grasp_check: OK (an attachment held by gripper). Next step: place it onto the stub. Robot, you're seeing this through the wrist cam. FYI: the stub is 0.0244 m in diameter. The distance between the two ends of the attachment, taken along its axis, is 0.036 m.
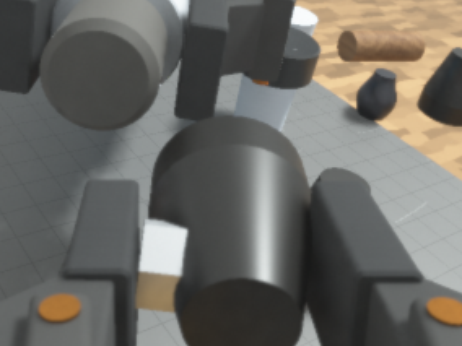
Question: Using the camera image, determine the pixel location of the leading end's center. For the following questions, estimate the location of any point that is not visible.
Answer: [227, 182]
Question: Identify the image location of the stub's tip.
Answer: [98, 79]
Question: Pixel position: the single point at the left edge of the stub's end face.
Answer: [47, 71]
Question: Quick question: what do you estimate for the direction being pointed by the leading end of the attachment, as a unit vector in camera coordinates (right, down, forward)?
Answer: [0.04, -0.41, 0.91]
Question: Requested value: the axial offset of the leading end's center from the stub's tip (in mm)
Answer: 12
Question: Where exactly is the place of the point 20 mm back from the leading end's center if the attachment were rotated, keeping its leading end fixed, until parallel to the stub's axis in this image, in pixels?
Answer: [230, 246]
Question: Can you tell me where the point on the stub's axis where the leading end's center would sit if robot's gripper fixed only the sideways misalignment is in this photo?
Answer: [87, 103]
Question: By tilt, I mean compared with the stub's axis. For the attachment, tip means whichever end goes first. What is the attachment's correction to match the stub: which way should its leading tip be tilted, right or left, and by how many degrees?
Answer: Right, 2.0 degrees
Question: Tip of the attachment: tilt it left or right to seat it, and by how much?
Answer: Right by 2.0°
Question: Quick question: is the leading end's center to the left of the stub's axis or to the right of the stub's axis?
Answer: Right
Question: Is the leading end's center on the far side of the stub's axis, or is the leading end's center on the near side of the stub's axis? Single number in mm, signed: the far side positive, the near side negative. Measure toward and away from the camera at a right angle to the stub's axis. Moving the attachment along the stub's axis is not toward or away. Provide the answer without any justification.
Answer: 12
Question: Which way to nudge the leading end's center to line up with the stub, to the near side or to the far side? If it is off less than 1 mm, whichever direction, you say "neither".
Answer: Near side
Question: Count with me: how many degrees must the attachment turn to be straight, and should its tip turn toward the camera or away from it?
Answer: 2.4 degrees, away from the camera.
